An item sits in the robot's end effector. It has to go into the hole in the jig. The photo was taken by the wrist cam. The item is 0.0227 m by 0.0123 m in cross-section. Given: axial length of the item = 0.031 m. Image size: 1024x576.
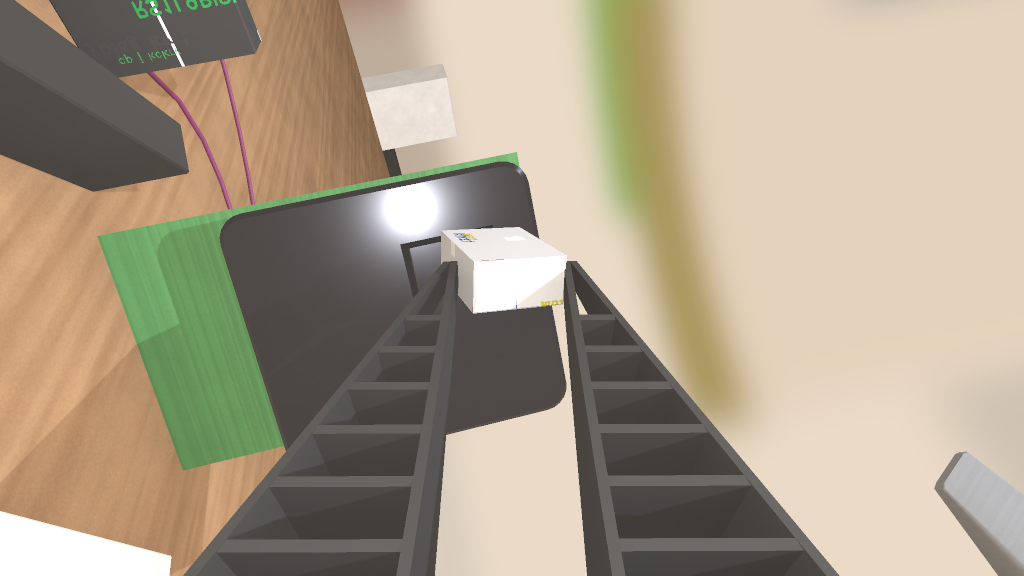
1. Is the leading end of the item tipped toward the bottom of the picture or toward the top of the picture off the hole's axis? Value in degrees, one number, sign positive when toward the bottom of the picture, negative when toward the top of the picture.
-8
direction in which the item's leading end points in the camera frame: [-0.35, -0.32, 0.88]
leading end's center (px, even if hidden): (480, 249)
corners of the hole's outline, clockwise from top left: (408, 249), (487, 232), (496, 275), (418, 293)
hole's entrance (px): (453, 262)
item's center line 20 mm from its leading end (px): (504, 270)

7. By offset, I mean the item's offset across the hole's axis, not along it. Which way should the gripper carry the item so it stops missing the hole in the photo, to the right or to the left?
It should carry it to the left.

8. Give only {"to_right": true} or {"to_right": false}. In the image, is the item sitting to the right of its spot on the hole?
{"to_right": true}

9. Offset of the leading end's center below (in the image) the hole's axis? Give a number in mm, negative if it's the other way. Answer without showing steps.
-4.9

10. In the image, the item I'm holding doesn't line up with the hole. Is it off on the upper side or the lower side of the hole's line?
upper

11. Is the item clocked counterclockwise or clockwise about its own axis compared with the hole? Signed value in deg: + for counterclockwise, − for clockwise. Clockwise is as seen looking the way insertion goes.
-12
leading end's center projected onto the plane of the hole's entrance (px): (477, 246)

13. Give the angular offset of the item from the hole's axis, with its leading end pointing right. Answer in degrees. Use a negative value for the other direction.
-13

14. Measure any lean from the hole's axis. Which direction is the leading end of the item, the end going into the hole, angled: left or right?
left
